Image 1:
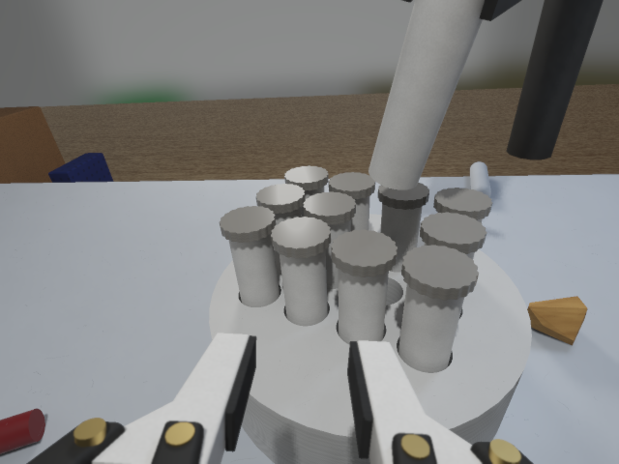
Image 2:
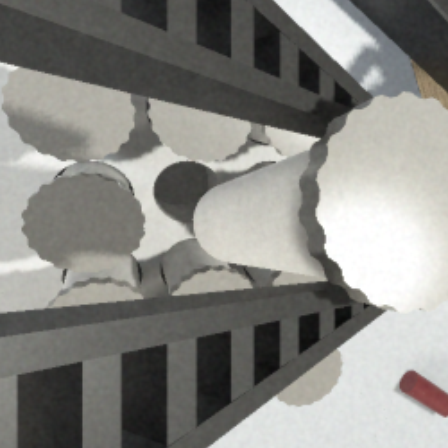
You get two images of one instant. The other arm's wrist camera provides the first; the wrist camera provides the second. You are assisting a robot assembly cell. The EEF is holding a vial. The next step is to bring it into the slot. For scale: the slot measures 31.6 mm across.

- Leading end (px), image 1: (392, 176)
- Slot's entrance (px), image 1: (380, 289)
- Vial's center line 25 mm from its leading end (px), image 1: (406, 136)
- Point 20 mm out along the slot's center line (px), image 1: (382, 267)
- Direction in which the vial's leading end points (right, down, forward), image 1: [-0.12, 0.74, 0.66]
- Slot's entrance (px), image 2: (189, 192)
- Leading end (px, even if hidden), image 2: (236, 222)
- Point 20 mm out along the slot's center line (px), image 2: (194, 199)
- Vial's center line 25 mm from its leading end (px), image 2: (258, 220)
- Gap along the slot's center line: 90.0 mm
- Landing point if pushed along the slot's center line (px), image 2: (200, 185)
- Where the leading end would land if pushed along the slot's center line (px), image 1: (383, 295)
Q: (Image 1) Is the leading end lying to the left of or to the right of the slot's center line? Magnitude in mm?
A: Right, 2.1 mm
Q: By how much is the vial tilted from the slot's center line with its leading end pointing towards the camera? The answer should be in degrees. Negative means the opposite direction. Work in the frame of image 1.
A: -7.6
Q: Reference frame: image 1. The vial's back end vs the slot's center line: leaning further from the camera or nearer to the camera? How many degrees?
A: Nearer, 7.6°
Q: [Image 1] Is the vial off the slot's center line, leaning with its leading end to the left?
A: Yes
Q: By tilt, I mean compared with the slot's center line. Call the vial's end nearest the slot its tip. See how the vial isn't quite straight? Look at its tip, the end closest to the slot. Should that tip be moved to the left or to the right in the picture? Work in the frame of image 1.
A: Right
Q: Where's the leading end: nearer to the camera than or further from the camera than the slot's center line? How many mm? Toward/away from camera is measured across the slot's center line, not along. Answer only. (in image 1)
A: Nearer, 5.9 mm
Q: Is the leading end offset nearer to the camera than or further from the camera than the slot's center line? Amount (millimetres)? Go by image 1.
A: Nearer, 5.9 mm
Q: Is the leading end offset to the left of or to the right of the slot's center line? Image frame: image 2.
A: Right
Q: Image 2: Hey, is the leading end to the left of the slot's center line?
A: No
